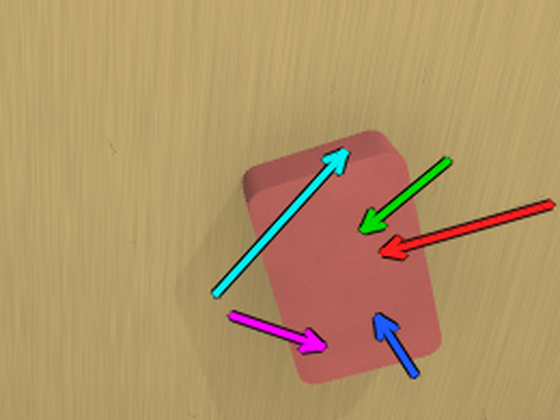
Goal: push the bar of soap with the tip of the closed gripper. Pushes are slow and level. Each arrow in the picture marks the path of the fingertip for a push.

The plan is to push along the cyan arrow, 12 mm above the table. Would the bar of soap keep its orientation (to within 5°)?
No.
